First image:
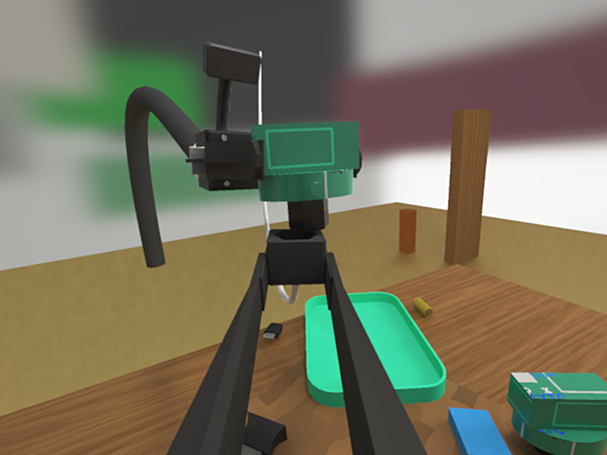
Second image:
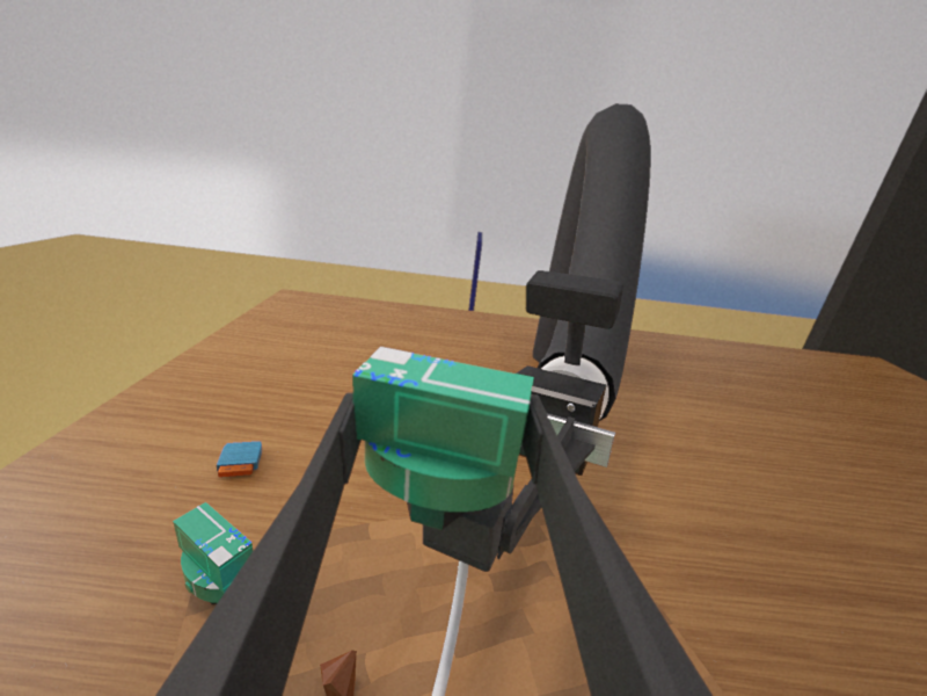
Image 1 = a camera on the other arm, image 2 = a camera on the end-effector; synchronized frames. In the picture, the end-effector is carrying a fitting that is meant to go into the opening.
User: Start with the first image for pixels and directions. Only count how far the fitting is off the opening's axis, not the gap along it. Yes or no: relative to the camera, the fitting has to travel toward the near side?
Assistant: Yes
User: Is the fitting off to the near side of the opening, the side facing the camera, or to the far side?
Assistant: far
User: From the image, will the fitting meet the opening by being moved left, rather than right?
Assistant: Yes
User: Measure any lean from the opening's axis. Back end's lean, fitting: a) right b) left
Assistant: b
